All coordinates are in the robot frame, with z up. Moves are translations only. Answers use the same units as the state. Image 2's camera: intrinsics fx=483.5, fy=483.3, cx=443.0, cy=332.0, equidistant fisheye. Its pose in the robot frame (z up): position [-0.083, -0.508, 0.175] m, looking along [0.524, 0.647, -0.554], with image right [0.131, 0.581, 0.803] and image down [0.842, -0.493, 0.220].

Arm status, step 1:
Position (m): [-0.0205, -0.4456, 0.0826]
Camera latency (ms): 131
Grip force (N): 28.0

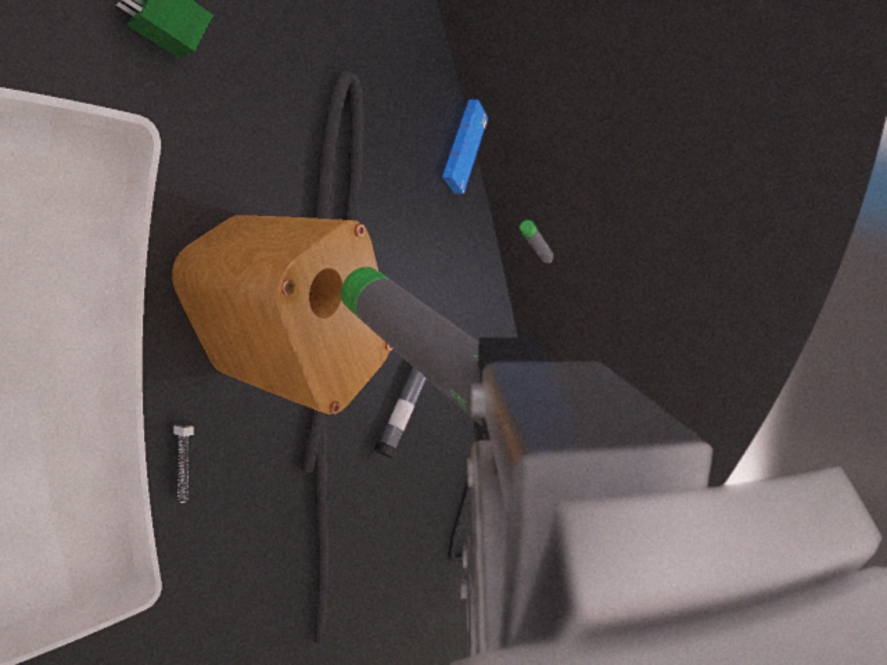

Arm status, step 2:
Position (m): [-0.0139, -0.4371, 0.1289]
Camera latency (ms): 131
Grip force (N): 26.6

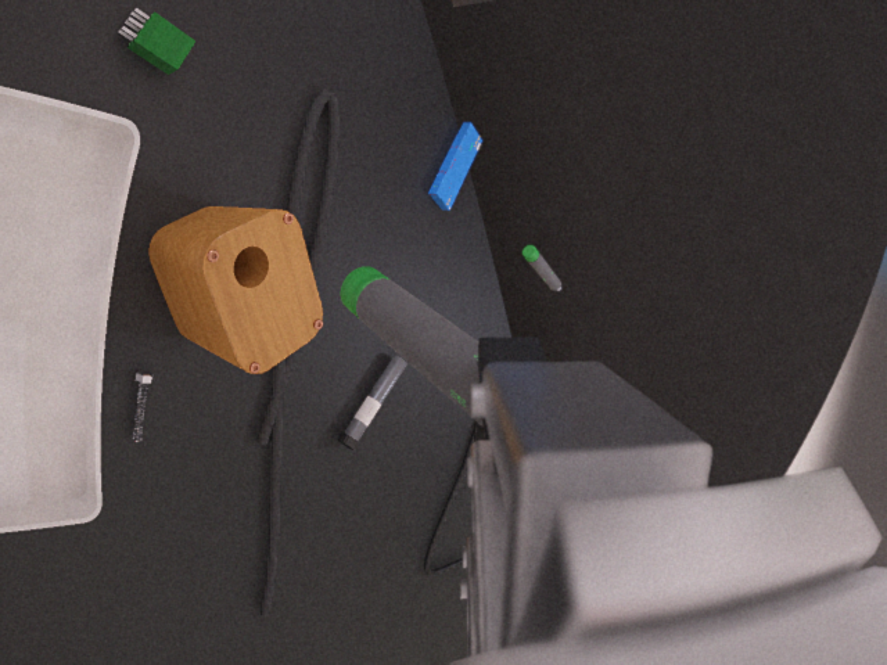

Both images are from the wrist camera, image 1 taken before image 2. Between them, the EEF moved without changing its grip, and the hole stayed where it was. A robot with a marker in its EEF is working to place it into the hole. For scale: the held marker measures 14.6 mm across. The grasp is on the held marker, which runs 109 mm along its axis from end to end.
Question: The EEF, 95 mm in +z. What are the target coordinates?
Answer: [-0.0139, -0.4371, 0.2239]
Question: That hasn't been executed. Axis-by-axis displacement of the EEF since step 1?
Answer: [0.0066, 0.0085, 0.0463]
